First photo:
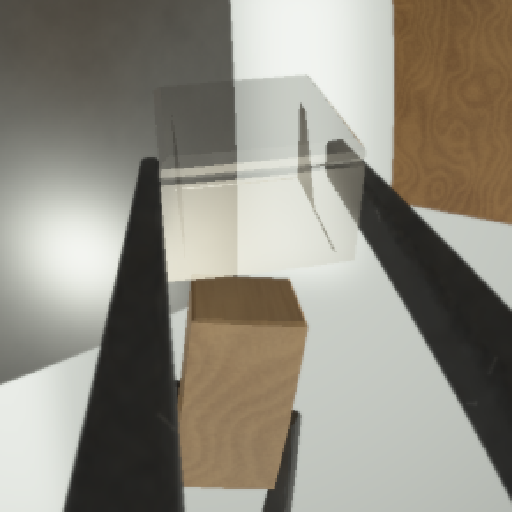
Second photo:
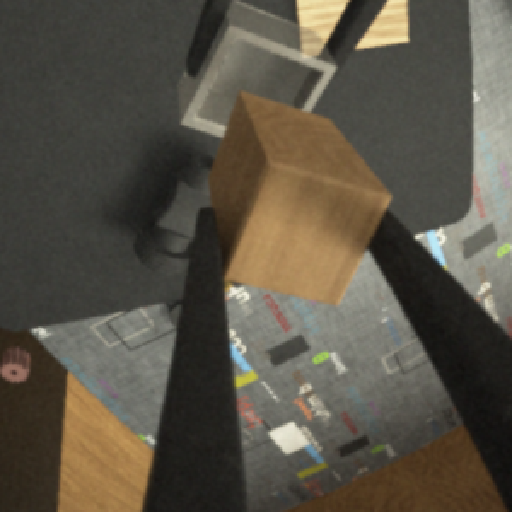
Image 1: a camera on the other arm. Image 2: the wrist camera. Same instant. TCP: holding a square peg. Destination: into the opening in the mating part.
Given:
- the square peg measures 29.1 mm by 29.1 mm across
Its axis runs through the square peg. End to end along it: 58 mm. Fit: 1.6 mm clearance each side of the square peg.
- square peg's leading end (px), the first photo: [245, 296]
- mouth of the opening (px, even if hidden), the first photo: [248, 220]
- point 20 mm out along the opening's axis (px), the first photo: [247, 283]
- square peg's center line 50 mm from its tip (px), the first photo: [224, 440]
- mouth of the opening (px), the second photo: [258, 95]
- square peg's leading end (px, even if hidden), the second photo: [268, 148]
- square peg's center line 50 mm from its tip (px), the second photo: [299, 223]
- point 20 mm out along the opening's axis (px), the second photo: [267, 129]
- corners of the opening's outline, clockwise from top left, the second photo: [235, 40], [321, 72], [277, 145], [196, 118]
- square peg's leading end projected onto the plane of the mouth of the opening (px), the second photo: [255, 101]
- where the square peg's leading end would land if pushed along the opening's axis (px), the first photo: [247, 214]
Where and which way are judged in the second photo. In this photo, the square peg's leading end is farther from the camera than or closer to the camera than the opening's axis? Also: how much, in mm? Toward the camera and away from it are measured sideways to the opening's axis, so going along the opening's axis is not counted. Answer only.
farther, 1.9 mm
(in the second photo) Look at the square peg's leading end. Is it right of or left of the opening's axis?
left
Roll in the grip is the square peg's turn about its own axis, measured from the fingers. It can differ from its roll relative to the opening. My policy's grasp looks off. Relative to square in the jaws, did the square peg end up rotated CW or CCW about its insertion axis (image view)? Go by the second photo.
CW
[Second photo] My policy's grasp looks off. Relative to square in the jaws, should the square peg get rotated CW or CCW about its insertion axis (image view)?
CCW
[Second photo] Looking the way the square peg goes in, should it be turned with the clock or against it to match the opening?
With it
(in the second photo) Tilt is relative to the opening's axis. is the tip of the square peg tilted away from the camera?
yes
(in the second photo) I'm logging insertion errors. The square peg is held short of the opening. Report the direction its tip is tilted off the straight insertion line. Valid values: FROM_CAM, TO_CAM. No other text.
FROM_CAM
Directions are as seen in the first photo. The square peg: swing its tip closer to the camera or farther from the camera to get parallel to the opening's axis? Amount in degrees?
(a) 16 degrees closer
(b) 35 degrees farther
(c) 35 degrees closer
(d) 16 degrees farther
a
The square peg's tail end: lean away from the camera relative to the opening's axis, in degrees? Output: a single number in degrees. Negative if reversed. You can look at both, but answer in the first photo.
-16
